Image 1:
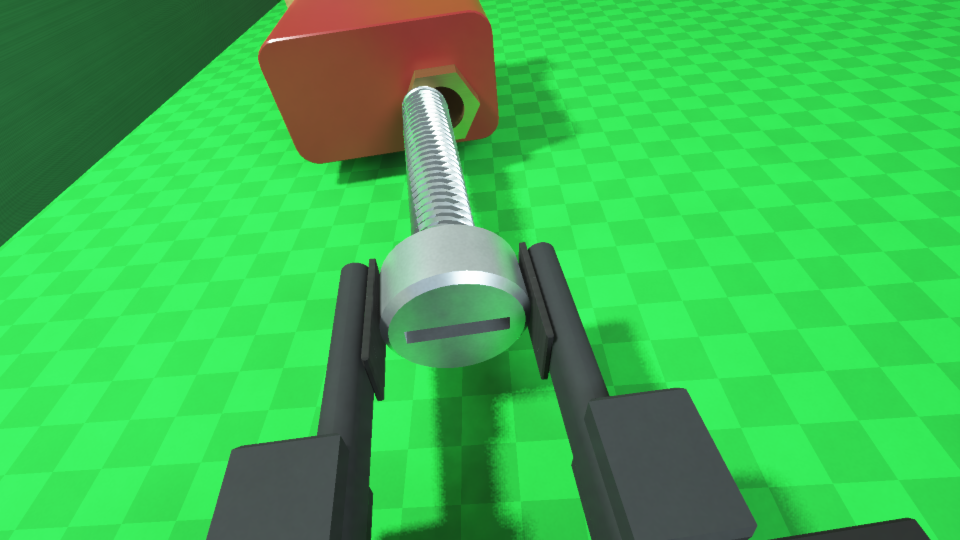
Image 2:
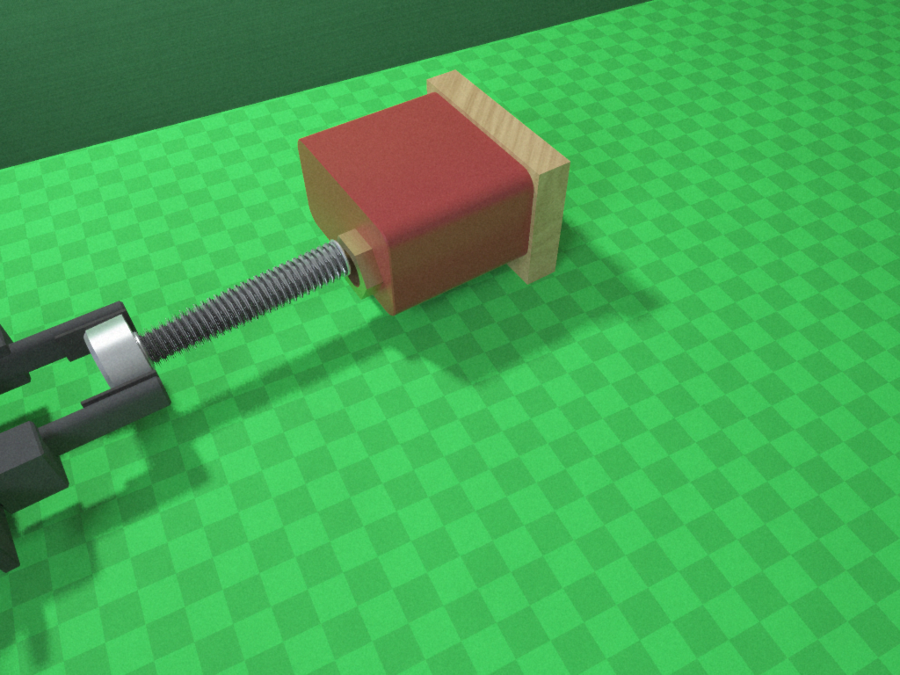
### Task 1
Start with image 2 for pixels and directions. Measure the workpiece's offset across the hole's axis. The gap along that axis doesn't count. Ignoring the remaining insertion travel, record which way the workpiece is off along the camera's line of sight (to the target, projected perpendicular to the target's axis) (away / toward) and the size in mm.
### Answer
Away, 3 mm

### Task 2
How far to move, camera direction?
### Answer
3 mm toward the camera.

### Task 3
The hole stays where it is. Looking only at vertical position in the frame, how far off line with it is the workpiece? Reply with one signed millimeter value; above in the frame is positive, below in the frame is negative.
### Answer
+7 mm

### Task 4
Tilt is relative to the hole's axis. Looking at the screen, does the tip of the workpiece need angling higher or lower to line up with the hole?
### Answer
Lower

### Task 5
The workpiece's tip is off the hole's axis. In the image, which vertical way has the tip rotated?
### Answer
Up

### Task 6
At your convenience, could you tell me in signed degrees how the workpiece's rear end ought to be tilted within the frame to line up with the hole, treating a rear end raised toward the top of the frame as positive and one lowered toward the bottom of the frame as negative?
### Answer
+3°
